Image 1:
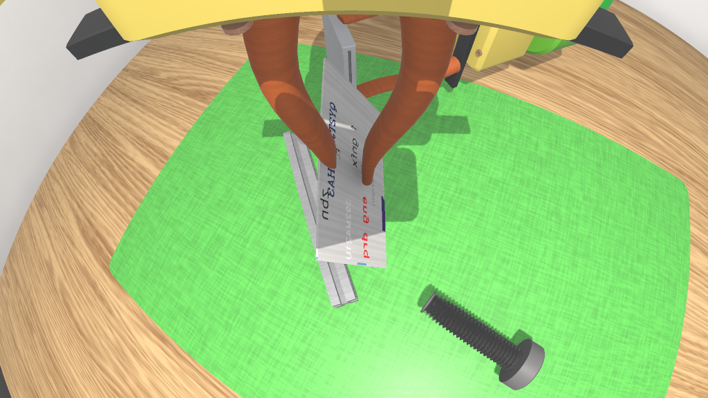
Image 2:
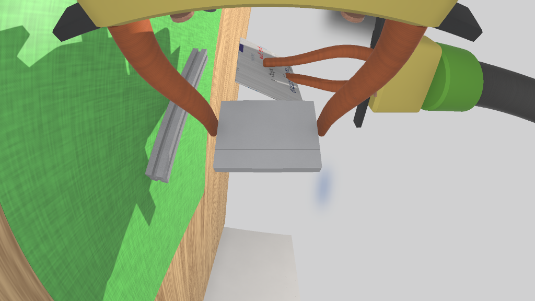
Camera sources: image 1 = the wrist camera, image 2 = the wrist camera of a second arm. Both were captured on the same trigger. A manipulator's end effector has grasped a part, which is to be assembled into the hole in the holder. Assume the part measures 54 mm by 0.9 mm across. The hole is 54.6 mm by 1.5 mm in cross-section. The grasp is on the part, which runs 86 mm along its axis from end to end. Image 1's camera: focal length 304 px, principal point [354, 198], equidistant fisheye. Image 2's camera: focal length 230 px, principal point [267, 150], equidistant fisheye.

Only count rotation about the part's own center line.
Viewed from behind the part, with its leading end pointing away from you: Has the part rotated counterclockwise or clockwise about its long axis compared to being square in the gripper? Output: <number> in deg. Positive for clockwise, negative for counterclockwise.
-31.3

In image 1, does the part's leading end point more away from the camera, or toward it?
away

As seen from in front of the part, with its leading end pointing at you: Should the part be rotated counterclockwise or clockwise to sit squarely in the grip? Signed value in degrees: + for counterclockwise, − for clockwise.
31.3

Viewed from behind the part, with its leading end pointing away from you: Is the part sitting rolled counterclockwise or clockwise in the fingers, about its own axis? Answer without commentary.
counterclockwise
